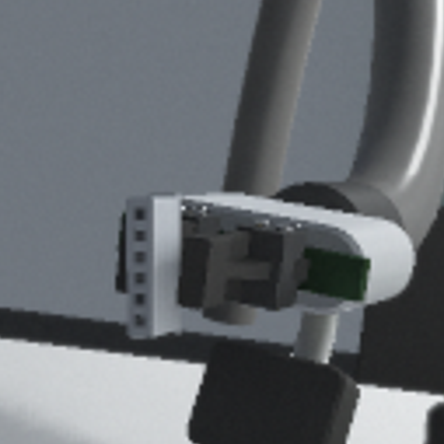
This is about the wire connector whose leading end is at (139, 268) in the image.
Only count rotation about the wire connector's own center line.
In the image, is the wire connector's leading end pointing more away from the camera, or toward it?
Toward
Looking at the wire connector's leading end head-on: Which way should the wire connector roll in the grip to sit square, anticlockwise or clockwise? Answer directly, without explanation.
Clockwise
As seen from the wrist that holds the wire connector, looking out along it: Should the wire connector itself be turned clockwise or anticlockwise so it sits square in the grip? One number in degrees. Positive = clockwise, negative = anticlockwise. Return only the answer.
-8
